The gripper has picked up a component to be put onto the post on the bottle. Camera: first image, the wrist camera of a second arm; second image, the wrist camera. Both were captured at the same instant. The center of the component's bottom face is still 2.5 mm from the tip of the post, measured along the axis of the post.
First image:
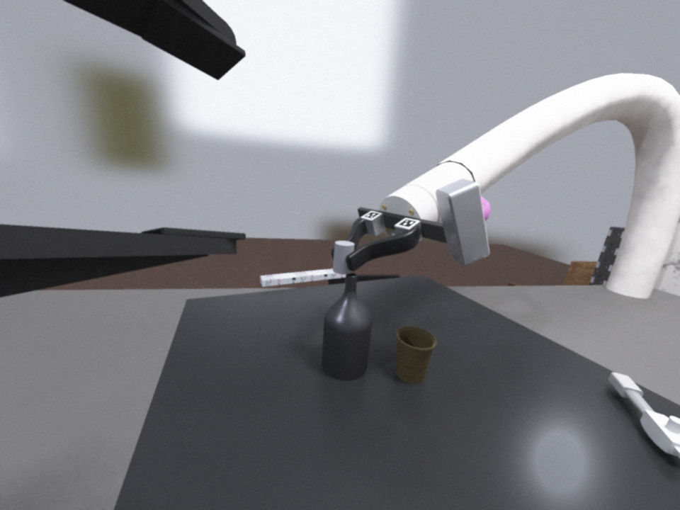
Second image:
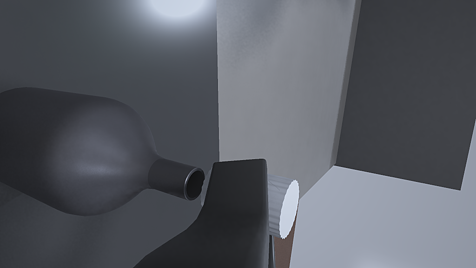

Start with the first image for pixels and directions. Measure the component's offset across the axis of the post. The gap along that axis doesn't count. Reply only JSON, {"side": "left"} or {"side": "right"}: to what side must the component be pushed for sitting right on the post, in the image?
{"side": "right"}
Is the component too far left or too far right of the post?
left
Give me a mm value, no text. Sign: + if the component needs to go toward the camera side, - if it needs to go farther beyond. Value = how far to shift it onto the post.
1
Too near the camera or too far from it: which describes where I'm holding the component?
Too far from it.
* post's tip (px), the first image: (351, 274)
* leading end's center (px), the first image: (342, 270)
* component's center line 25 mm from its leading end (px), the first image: (344, 243)
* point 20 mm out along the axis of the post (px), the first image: (353, 253)
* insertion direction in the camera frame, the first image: [-0.06, 0.96, 0.27]
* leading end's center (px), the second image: (216, 188)
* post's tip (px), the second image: (195, 184)
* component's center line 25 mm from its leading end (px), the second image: (288, 208)
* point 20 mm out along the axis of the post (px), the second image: (254, 201)
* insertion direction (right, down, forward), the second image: [-0.88, -0.15, 0.45]
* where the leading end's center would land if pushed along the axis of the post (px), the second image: (209, 186)
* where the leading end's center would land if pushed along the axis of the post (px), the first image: (341, 273)
